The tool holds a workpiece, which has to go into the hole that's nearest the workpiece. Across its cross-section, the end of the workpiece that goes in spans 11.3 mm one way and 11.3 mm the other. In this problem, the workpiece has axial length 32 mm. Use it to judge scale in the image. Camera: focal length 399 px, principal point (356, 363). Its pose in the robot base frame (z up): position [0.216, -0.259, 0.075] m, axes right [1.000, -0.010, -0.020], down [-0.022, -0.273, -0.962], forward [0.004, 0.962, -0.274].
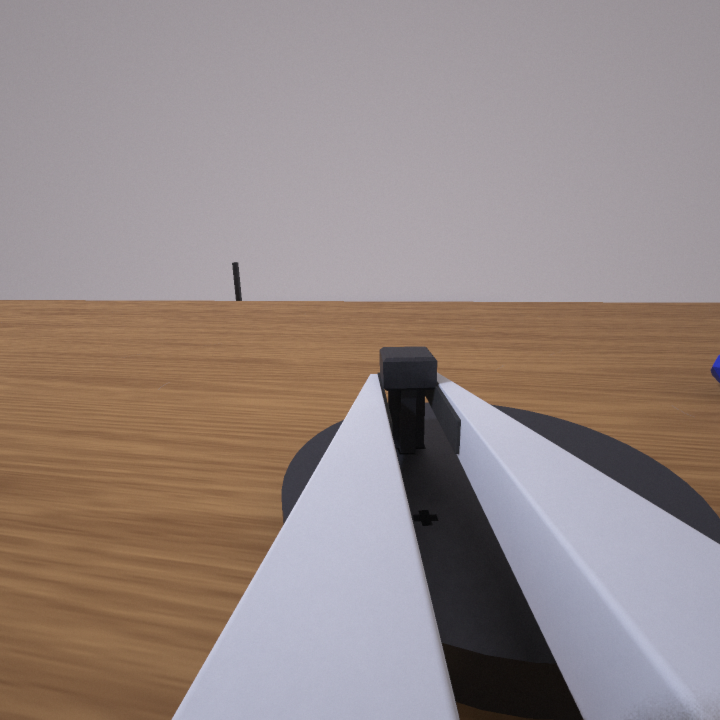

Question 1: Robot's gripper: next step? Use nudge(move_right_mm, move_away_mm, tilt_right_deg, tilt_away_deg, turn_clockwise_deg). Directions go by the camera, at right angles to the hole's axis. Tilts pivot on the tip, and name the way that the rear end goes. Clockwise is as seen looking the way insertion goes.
nudge(0.0, 0.0, 0, -1, 0)

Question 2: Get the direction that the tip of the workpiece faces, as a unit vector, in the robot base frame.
[0.00, -0.01, -1.00]

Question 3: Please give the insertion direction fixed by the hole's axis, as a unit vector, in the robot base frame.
[0.00, 0.00, -1.00]

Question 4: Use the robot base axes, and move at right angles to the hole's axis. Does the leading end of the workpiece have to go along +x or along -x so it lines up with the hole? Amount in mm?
0.0 mm

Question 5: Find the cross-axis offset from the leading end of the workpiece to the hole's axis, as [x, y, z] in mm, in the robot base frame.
[0.0, 0.0, 0.0]

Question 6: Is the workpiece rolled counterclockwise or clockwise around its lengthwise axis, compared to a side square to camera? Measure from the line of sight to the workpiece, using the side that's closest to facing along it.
counterclockwise

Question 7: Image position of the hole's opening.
(405, 445)

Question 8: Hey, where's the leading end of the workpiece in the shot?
(405, 444)

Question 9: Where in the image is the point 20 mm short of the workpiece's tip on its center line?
(406, 387)

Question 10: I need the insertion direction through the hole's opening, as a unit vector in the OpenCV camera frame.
[0.02, 0.96, 0.27]

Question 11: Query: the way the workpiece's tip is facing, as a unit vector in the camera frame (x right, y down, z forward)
[0.02, 0.96, 0.26]

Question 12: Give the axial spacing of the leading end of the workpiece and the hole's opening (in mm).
0.2

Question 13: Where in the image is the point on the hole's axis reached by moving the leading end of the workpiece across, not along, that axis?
(405, 444)

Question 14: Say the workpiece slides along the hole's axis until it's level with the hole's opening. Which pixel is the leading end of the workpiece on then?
(405, 445)
